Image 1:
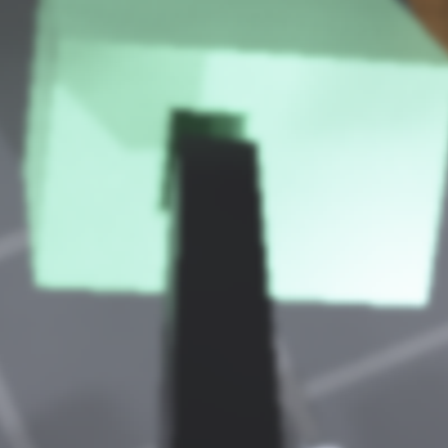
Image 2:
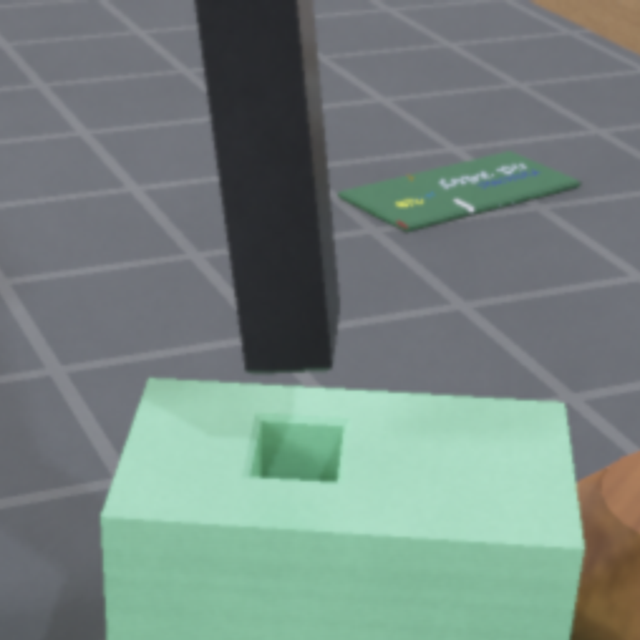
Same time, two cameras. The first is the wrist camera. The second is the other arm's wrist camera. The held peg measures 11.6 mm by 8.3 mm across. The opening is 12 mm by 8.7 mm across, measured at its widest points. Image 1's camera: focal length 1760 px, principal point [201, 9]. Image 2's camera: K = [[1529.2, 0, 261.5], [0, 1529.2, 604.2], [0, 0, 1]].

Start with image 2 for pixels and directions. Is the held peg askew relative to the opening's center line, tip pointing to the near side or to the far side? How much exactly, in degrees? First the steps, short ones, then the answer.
If it were straight, the held peg would be seen about 64° from end-on
It's seen about 60° from end-on
Its back end leans 64 - 60 = 4° to the near side, so its tip points to the far side
Answer: 4° to the far side
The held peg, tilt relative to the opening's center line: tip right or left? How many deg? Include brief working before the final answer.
Tip at [294, 345]
30 mm back along its center line: [260, 37]
If it were straight, that would be at [304, 27]
The difference has a component of 43.7 px left
At about 11.65 px/mm, that's 43.7 / 11.65 = 3.8 mm
Its back end leans asin(3.8 / 30) = 7° that way, so its tip points right
Answer: 7° right
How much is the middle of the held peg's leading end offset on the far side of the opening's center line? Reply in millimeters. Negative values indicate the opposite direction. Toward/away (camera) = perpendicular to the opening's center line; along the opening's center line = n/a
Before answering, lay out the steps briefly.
Image 2: tip at [294, 345], opening at [298, 446]
Image 1: tip at [211, 184], opening at [204, 162]
Let g be the gap along the axis, d the offset away from image 2's camera, and s the offset to the right in image 2
s ≈ -0.7 mm
In image 2 it looks 9.8 mm out along the axis: 0.87 g + 0.49 d = 9.8
In image 1 it looks 2.4 mm out along the axis: 0.37 g - 0.86 d + 0.36 s = 2.4
Solving: g = 10.5 mm, d = 1.4 mm
Answer: 1.4
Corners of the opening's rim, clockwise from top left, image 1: [171, 109], [249, 114], [236, 215], [159, 211]
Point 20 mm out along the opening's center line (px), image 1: [230, 231]
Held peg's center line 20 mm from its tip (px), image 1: [213, 273]
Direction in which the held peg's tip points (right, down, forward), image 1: [0.00, -0.32, 0.95]
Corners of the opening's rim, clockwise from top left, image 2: [261, 415], [344, 420], [337, 479], [249, 474]
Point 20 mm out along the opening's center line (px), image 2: [304, 259]
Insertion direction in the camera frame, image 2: [-0.02, 0.81, 0.58]
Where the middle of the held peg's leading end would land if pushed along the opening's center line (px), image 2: [291, 439]
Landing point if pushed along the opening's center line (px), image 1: [199, 150]
